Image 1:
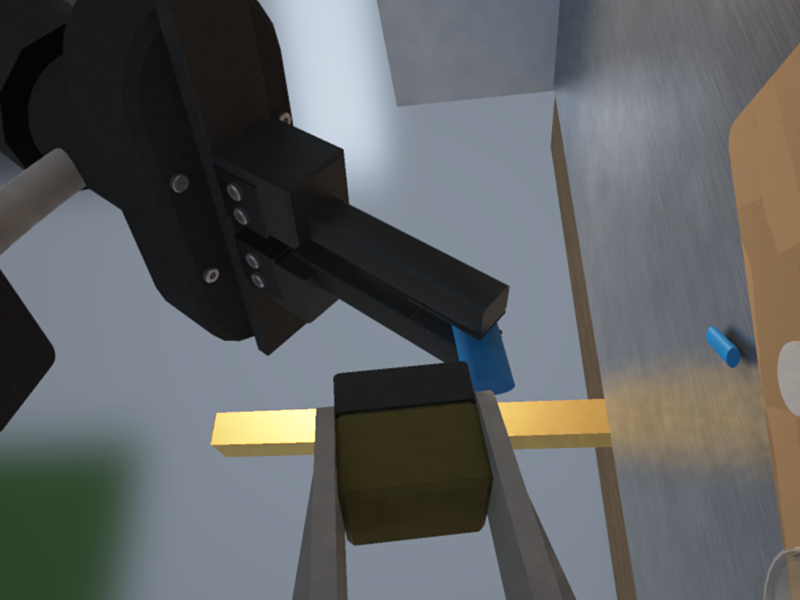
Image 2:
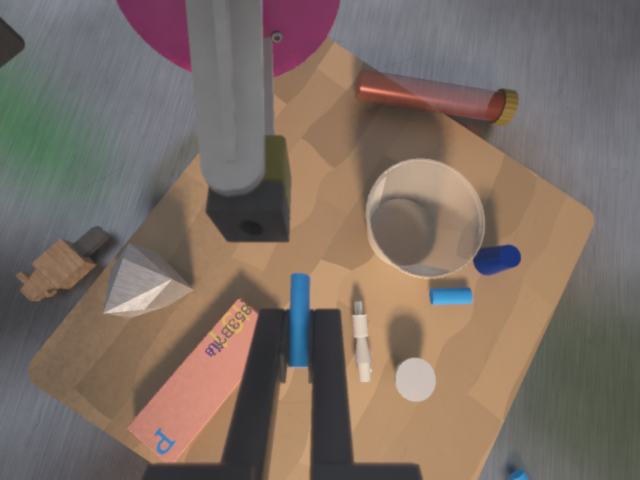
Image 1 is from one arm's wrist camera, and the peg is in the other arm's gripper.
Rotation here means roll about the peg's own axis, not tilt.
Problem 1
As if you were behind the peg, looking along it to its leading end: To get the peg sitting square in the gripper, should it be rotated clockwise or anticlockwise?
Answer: clockwise
